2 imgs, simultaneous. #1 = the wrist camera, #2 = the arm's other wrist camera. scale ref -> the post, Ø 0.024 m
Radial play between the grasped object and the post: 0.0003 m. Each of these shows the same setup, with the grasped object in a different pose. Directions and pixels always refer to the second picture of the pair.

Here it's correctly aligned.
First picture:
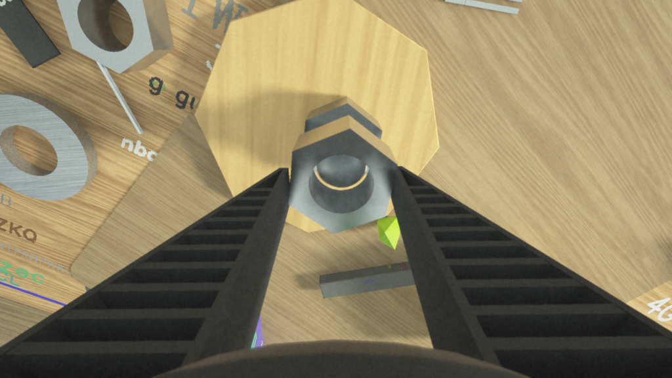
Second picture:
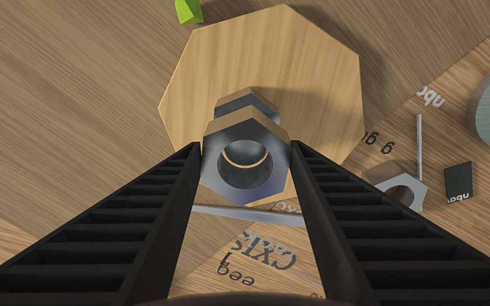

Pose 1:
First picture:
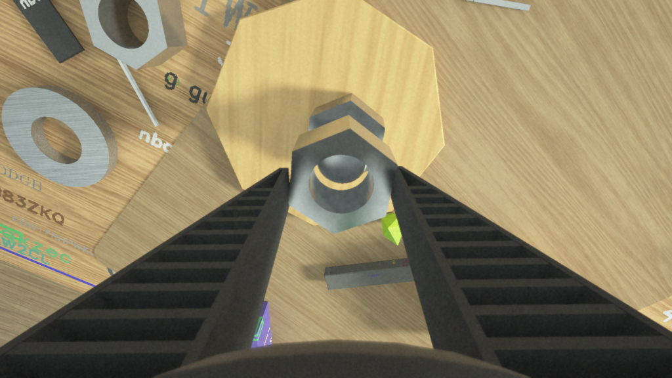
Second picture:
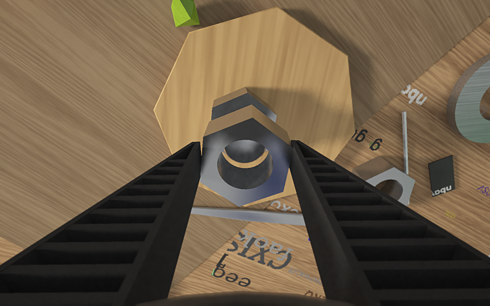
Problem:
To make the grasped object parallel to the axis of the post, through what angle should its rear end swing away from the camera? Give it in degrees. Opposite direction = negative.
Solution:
-1
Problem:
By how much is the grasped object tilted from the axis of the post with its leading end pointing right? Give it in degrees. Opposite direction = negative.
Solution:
4
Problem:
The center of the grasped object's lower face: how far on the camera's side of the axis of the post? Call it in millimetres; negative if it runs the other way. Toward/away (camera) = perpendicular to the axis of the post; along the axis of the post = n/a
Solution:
0
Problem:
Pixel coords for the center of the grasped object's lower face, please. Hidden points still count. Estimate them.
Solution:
[245, 146]
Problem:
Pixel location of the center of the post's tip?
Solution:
[244, 144]
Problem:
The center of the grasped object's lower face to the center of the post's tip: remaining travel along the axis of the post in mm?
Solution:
4 mm

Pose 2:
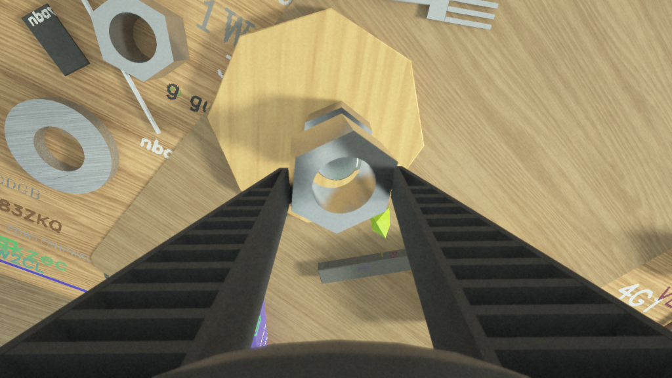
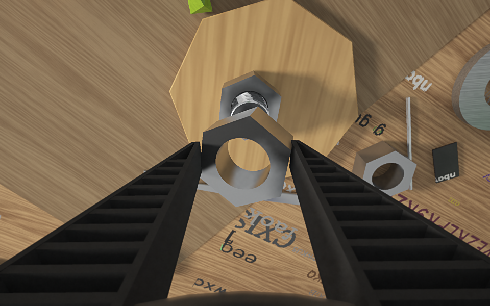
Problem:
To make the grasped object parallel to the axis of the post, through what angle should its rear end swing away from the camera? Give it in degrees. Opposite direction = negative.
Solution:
5
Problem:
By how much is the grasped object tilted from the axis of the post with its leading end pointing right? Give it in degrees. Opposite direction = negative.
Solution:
12
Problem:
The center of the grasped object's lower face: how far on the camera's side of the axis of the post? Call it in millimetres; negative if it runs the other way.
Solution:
-7
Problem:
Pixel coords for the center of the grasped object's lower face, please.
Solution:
[251, 148]
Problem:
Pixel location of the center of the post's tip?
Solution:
[250, 121]
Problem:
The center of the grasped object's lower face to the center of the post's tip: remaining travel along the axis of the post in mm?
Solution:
22 mm

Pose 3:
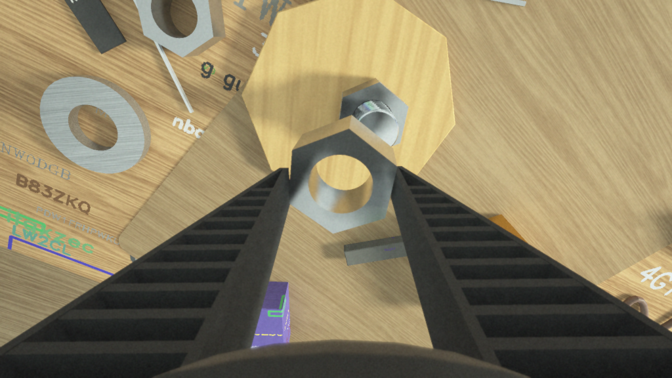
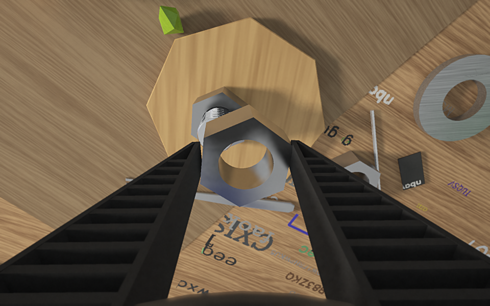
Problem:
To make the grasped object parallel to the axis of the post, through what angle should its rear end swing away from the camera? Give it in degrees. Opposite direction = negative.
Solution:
1
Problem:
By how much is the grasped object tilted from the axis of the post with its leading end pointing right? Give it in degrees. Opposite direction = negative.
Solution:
-4
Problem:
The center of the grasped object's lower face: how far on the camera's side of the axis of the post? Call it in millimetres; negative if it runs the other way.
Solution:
9
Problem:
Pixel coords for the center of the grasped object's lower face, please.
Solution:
[242, 146]
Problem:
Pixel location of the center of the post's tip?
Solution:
[215, 136]
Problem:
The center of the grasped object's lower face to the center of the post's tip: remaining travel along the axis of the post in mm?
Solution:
30 mm

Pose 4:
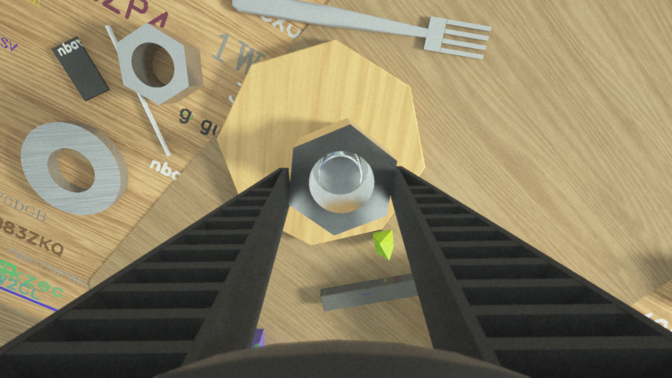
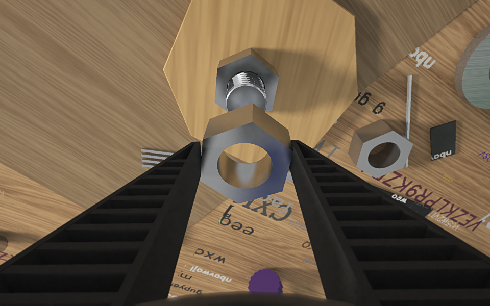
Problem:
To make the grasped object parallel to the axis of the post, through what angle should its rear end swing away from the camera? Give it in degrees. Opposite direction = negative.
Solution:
0
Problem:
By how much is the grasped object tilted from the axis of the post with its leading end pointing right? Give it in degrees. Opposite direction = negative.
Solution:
2
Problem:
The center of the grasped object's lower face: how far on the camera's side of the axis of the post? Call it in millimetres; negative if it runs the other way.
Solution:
-11
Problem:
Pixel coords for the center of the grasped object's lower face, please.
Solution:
[246, 143]
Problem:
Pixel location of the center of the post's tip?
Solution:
[246, 104]
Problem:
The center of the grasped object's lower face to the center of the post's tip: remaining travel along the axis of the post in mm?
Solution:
24 mm

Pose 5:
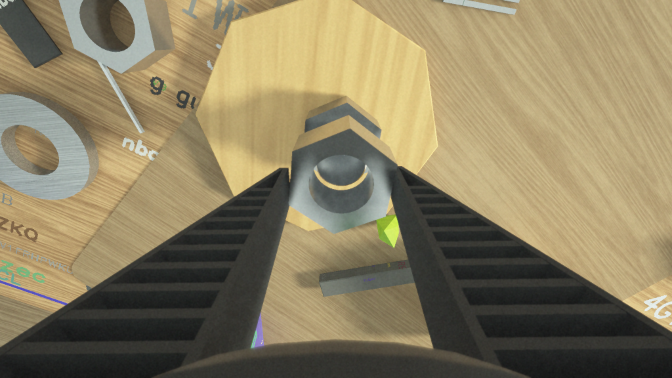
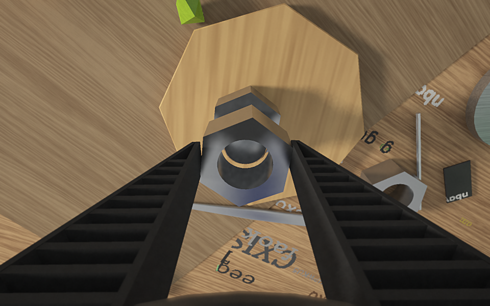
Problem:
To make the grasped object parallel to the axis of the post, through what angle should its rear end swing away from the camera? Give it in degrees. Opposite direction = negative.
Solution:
0
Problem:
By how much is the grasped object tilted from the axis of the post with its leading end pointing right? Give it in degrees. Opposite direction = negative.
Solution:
0
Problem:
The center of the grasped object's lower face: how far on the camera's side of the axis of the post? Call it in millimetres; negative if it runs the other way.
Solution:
0
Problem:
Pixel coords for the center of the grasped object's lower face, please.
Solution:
[245, 146]
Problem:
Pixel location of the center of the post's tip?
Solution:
[245, 145]
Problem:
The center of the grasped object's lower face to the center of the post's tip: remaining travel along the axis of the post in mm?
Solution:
2 mm
